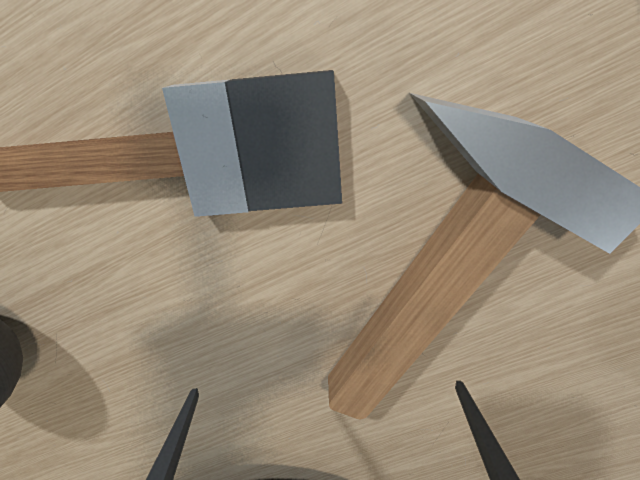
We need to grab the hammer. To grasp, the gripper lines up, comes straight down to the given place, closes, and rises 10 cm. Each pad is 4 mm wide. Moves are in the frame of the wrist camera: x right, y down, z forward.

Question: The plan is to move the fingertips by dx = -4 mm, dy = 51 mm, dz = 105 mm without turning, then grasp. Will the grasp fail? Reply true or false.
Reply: true
